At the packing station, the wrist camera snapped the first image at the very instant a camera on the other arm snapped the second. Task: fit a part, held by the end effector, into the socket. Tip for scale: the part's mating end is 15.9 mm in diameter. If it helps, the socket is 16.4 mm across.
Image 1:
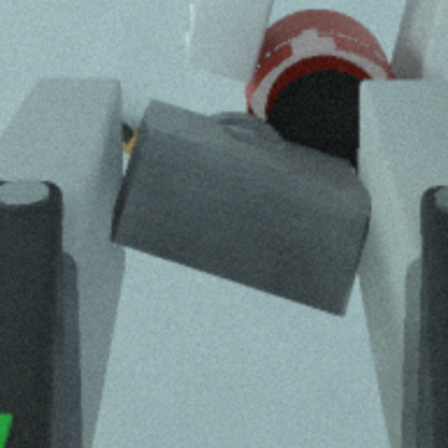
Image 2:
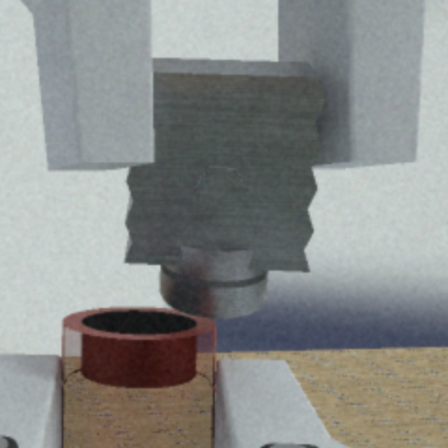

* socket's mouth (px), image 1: (328,130)
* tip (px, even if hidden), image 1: (232,171)
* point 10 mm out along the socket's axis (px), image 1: (333,157)
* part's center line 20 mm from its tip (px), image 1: (237,197)
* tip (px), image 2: (212,297)
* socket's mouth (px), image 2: (139,321)
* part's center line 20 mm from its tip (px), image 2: (219,168)
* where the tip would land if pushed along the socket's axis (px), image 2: (212,311)
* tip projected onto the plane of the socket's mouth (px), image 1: (232,165)

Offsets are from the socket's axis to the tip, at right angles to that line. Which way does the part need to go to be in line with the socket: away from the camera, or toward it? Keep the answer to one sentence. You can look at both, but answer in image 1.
It needs to go toward the camera.

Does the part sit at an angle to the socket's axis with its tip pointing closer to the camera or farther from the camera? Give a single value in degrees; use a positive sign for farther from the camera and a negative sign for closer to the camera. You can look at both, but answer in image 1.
12

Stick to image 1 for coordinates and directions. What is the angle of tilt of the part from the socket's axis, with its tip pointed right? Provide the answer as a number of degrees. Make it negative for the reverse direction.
-3

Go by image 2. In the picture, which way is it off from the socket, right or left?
right

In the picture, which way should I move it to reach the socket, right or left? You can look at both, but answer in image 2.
left

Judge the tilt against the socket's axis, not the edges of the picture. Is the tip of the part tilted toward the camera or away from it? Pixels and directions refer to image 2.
away
